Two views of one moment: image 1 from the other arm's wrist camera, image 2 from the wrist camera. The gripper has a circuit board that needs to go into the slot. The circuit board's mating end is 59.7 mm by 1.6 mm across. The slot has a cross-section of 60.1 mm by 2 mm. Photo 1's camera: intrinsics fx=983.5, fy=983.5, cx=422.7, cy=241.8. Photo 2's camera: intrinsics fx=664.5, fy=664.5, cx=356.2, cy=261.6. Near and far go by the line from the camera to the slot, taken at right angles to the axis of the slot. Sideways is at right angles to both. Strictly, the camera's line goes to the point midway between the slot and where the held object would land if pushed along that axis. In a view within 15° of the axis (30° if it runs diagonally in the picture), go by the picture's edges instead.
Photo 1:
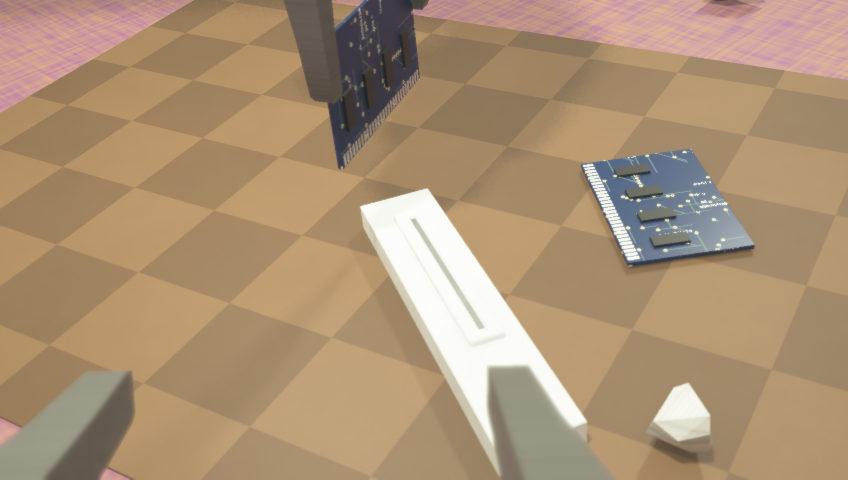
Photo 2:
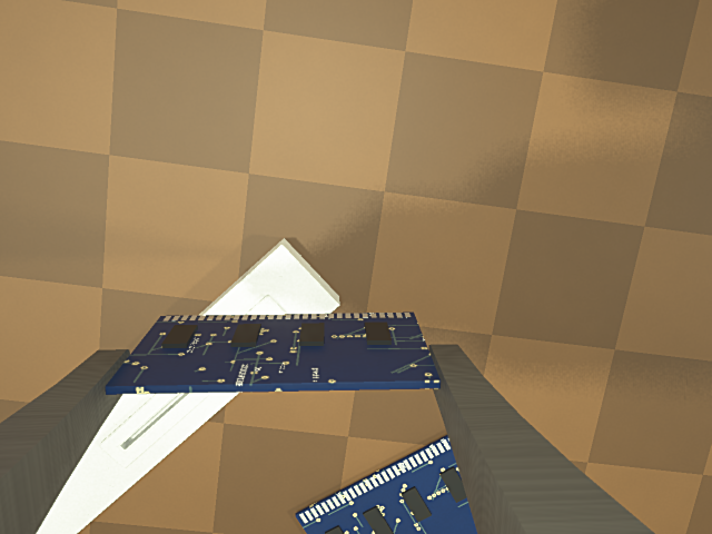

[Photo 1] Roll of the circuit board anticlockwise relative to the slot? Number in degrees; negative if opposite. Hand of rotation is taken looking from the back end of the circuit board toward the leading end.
-42
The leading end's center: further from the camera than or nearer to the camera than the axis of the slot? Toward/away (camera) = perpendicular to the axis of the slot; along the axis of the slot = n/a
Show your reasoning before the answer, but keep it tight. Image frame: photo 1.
Photo 1: leading end at (382, 120), slot at (444, 267)
Photo 2: leading end at (288, 316), slot at (194, 385)
Let g be the gap along the axis, d the offset away from photo 1's camera, and s the offset to the right in photo 1
s ≈ -14.0 mm
In photo 1 it looks 48.3 mm out along the axis: 0.79 g + 0.61 d + 0.02 s = 48.3
In photo 2 it looks -23.0 mm out along the axis: 0.45 g - 0.72 d + 0.54 s = -23.0
Solving: g = 30.3 mm, d = 40.4 mm
Final answer: Further
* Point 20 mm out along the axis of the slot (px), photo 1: (439, 213)
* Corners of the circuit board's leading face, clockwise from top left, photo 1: (414, 79), (418, 79), (344, 168), (339, 167)
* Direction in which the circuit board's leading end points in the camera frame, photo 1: [0.09, 0.80, 0.59]
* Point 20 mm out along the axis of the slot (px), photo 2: (178, 417)
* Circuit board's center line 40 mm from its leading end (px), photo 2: (274, 387)
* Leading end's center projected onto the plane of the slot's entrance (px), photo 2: (294, 283)
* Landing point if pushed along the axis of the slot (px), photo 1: (392, 199)
